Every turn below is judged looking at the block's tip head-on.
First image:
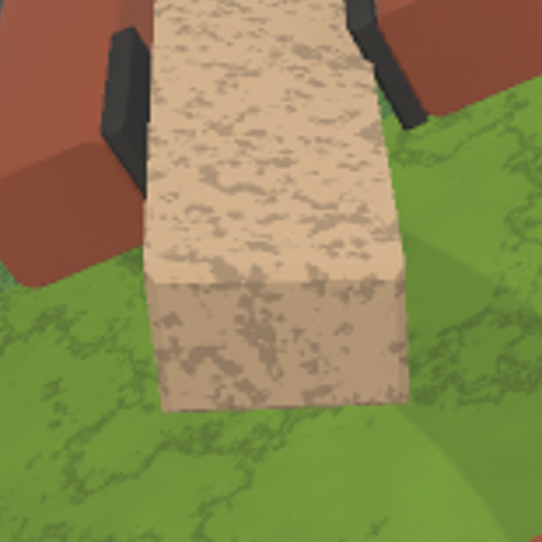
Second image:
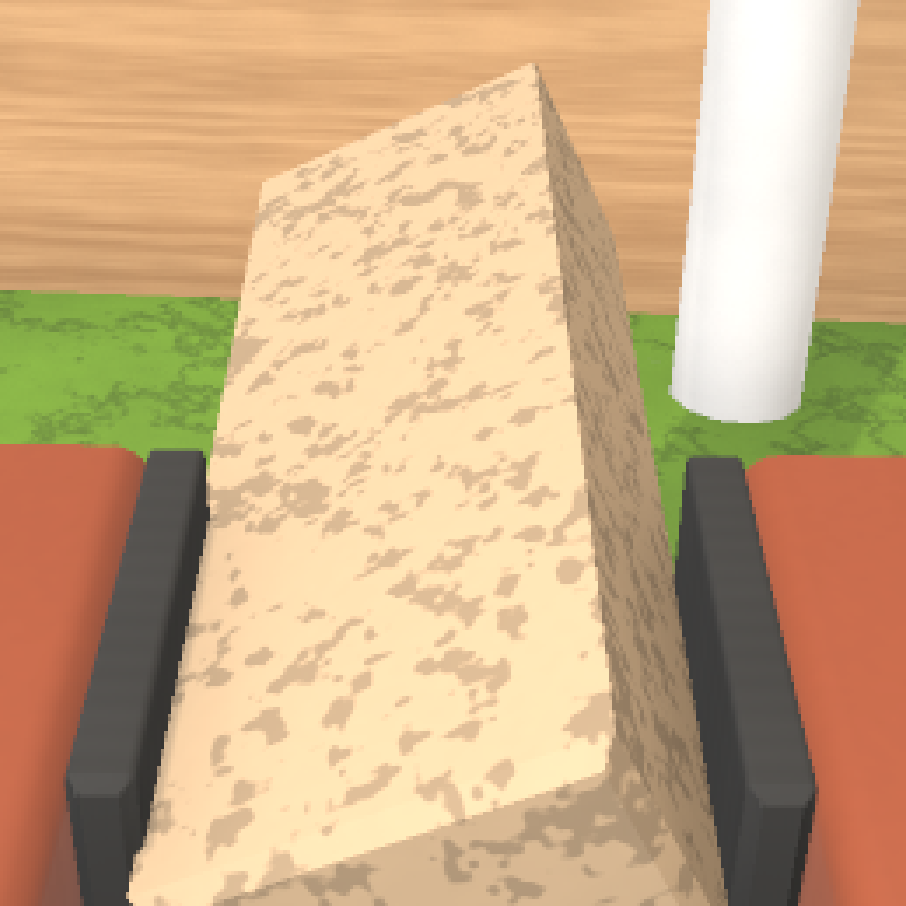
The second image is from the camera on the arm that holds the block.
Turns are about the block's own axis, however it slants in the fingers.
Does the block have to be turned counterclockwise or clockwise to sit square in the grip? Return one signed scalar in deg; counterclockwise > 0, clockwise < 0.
26
